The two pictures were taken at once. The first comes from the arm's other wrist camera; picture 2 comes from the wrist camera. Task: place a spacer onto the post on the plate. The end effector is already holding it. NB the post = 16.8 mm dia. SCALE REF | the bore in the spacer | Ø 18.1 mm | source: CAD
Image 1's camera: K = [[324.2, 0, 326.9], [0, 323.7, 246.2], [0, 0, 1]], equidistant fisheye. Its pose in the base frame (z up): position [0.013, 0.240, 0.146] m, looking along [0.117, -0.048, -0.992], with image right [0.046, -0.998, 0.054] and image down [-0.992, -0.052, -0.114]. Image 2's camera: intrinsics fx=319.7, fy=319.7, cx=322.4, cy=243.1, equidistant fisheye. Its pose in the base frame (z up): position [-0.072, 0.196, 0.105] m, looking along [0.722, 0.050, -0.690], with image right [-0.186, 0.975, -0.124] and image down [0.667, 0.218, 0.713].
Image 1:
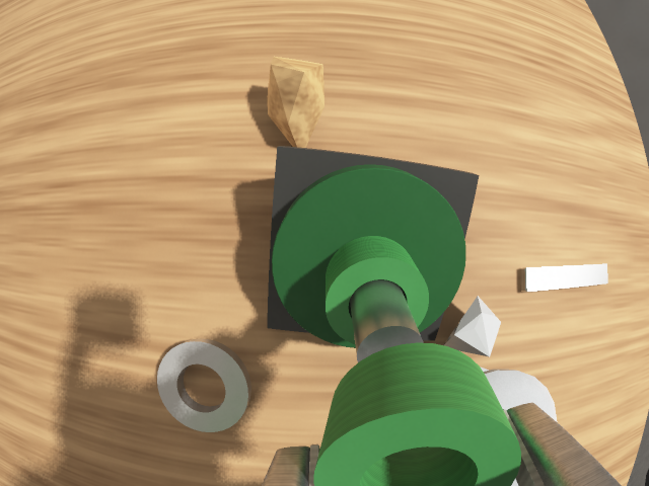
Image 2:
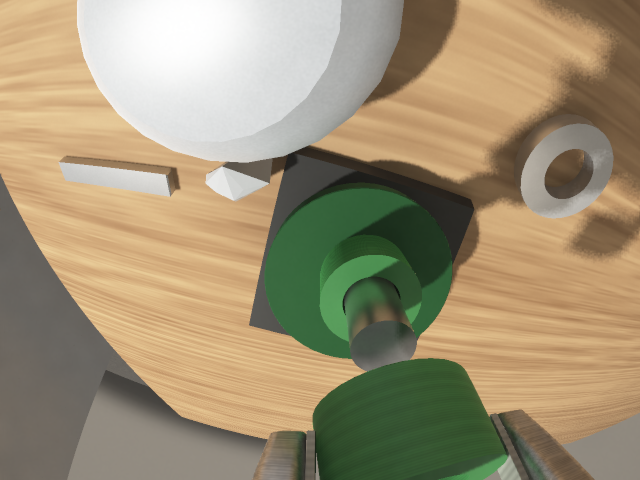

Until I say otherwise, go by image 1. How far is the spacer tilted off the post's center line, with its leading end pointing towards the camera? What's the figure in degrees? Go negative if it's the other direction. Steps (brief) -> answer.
Leading end at (411, 412)
10 mm back along its center line: (415, 446)
If it were straight, that would be at (422, 452)
The difference has a component of 6.1 px nearer to the camera
At about 2.76 px/mm, that's 6.1 / 2.76 = 2.2 mm
Its rear end leans asin(2.2 / 10) = 13° that way, so its leading end points further from the camera
Answer: -13
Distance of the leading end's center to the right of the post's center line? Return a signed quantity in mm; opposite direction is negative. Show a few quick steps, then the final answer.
Leading end at (411, 412), post at (390, 353)
Gap along the axis ≈ 19.4 mm
Pushed straight on, it lands at (395, 352)
Its miss has a component of 5.0 px to the right
Scale that way ≈ 4.11 px/mm
Offset = 5.0 / 4.11 = 1.2 mm
Answer: 1.2
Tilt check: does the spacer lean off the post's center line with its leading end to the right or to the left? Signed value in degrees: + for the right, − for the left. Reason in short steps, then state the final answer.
Leading end at (411, 412)
10 mm back along its center line: (415, 446)
If it were straight, that would be at (422, 452)
The difference has a component of 5.1 px to the left
At about 5.76 px/mm, that's 5.1 / 5.76 = 0.9 mm
Its rear end leans asin(0.9 / 10) = 5° that way, so its leading end points to the right
Answer: 5
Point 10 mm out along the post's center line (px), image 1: (398, 381)
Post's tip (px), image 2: (384, 348)
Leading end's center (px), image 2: (392, 407)
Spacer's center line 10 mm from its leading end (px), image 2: (406, 451)
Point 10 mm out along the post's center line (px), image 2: (391, 375)
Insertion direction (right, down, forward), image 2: [0.00, -0.33, 0.94]
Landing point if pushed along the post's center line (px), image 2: (379, 349)
